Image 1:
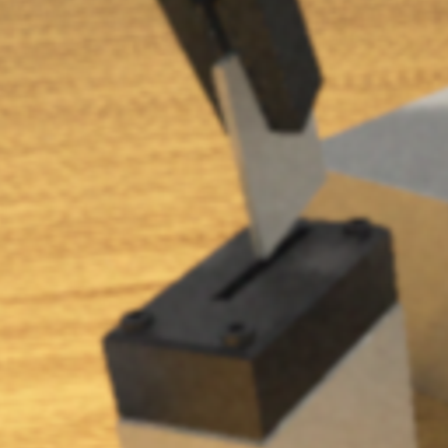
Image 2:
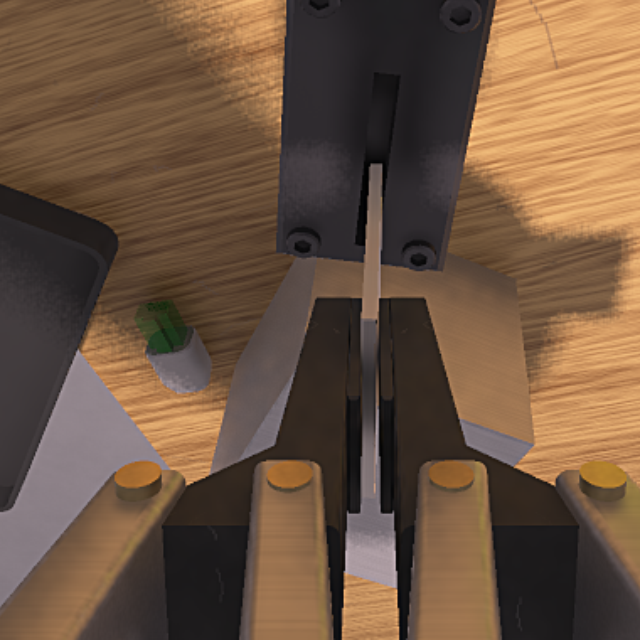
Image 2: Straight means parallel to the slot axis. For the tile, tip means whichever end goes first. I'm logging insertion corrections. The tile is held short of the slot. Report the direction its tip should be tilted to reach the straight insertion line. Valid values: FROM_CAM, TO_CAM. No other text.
TO_CAM
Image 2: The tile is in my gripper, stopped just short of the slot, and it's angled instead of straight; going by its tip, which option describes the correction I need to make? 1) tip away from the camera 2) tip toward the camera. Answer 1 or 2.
2
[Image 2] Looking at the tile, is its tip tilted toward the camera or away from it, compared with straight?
away
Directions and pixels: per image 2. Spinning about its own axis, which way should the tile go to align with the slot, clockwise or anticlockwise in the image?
It should go clockwise.
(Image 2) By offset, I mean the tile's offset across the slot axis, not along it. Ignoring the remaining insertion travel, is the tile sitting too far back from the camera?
Yes.
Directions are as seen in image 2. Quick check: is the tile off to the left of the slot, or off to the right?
It's off to the right.
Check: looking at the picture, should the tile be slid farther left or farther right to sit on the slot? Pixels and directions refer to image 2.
Farther left
